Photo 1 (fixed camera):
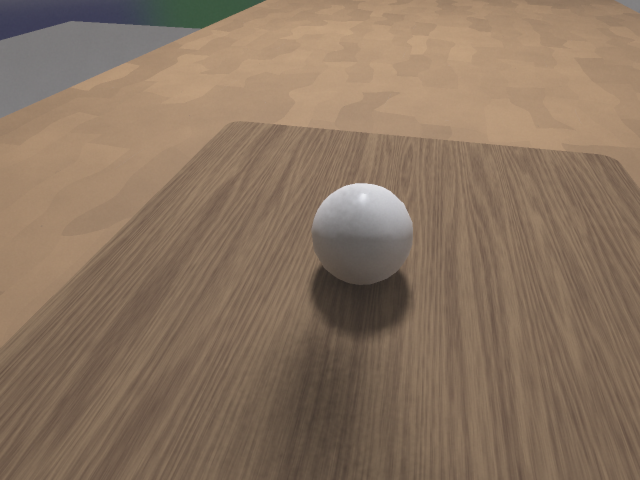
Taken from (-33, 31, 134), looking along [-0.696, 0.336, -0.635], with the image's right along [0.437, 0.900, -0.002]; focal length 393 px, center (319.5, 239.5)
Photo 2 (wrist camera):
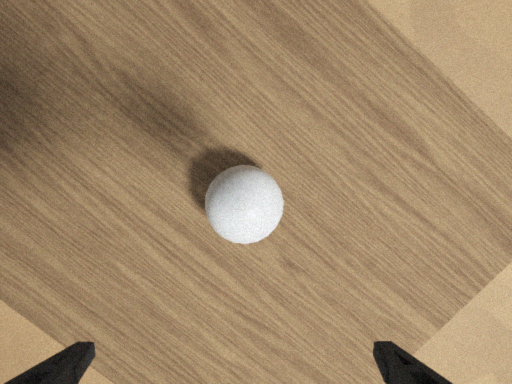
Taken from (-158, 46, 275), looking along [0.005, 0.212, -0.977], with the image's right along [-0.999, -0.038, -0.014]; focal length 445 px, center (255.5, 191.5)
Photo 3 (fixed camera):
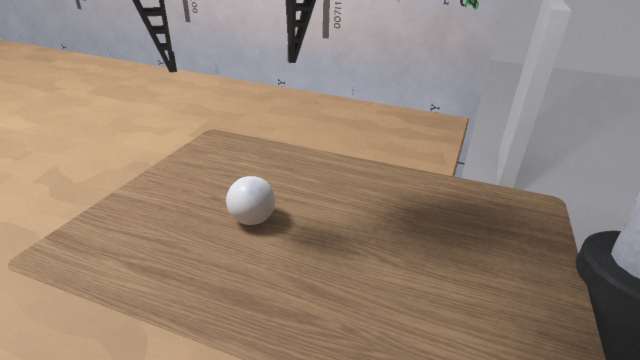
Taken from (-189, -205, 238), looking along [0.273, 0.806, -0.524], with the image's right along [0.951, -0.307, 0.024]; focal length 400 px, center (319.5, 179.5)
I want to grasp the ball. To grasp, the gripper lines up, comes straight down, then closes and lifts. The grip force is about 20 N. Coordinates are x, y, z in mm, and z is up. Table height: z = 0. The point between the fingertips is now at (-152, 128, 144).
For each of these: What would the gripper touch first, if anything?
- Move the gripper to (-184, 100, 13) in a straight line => The ball
